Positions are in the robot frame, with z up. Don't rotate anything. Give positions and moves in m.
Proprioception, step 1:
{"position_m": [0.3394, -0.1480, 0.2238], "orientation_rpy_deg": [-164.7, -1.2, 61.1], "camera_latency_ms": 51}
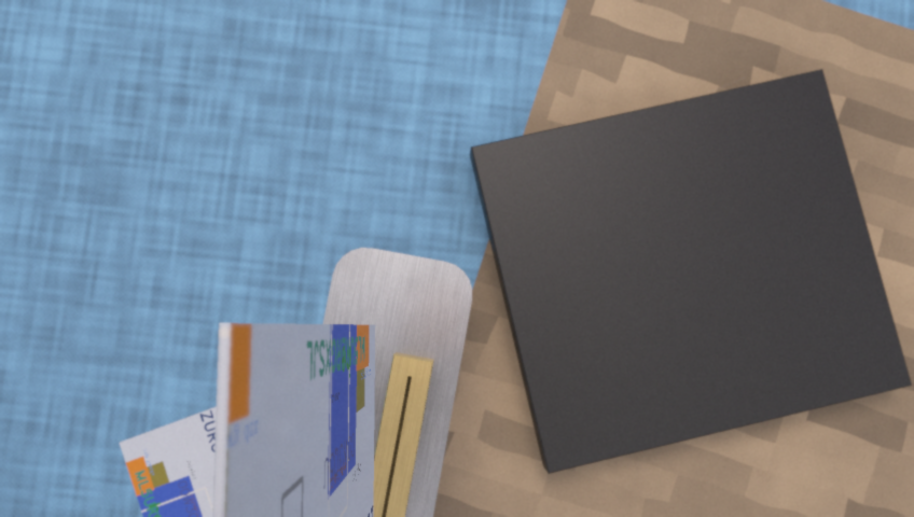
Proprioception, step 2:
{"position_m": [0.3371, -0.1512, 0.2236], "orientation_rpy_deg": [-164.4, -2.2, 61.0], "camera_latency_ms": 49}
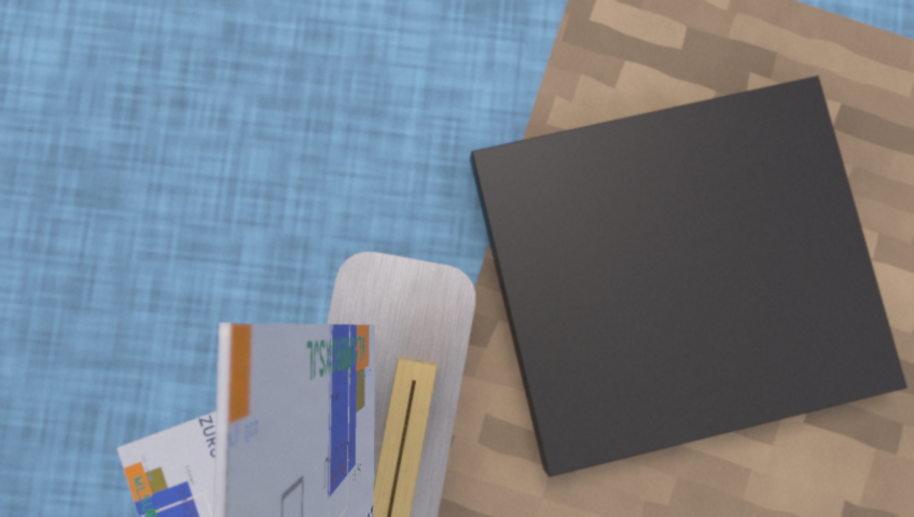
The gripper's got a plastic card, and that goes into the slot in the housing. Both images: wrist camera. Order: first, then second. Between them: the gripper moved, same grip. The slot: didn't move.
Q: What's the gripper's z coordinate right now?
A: 0.2236 m

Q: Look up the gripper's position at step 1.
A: [0.3394, -0.1480, 0.2238]

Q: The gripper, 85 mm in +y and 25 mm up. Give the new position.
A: [0.3371, -0.0662, 0.2486]
